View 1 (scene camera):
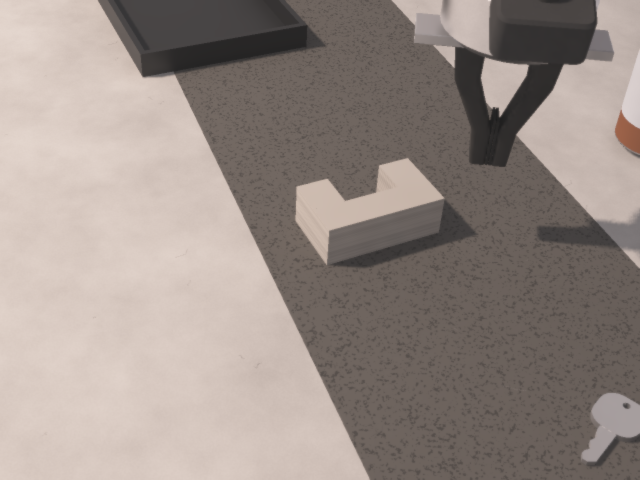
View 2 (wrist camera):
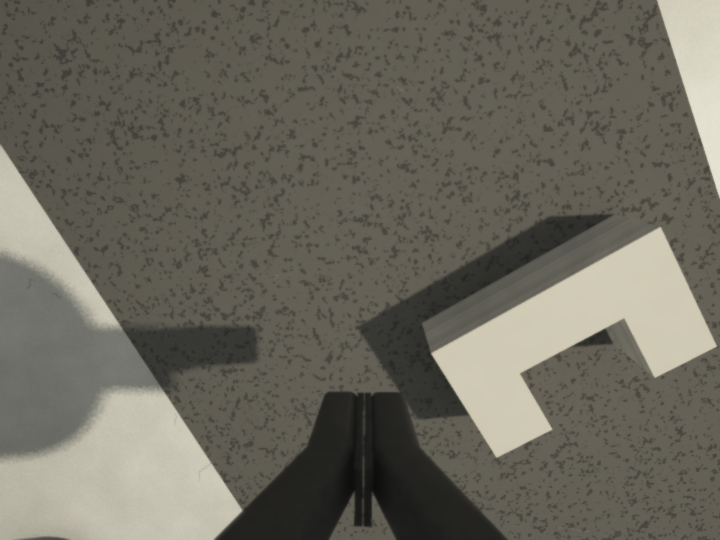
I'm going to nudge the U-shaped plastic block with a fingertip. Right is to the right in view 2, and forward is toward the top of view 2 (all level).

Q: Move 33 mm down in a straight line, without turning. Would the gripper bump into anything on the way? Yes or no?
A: No
